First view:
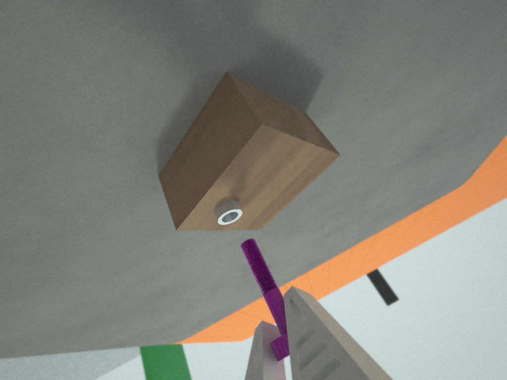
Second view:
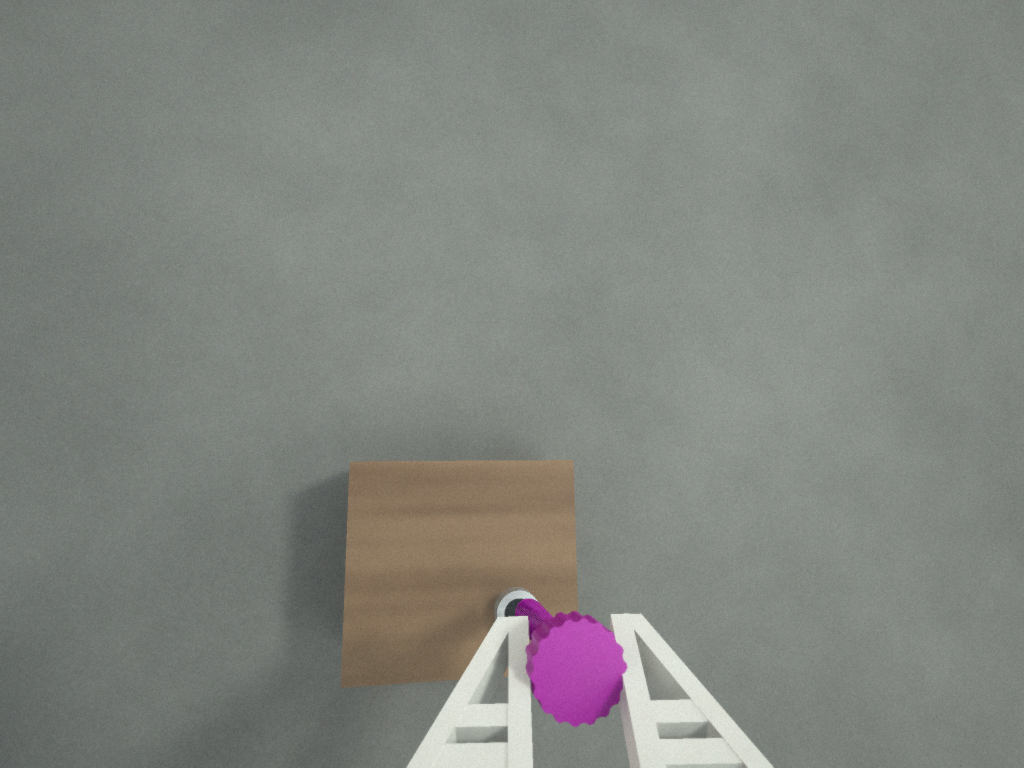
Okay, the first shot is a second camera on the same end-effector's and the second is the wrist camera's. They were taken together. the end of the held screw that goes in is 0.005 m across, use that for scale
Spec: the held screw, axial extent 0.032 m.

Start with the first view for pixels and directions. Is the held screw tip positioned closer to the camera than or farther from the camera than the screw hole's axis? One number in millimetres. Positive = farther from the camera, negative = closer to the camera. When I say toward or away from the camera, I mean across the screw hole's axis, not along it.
1.6

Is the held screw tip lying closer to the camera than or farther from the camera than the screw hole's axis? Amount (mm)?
farther, 1.6 mm

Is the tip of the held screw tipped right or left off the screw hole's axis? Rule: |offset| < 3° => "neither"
neither

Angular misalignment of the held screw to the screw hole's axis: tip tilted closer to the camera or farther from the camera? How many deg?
0°
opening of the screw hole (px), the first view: [230, 217]
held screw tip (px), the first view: [247, 242]
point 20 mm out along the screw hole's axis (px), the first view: [256, 273]
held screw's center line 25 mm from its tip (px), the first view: [286, 323]
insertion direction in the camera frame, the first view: [-0.41, -0.75, 0.51]
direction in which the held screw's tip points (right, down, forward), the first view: [-0.42, -0.75, 0.51]
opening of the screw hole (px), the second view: [519, 614]
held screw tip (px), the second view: [528, 612]
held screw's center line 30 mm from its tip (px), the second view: [575, 667]
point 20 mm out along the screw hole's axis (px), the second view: [542, 642]
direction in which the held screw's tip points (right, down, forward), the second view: [-0.16, 0.18, 0.97]
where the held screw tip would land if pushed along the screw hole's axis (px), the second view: [518, 601]
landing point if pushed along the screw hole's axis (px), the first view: [235, 217]
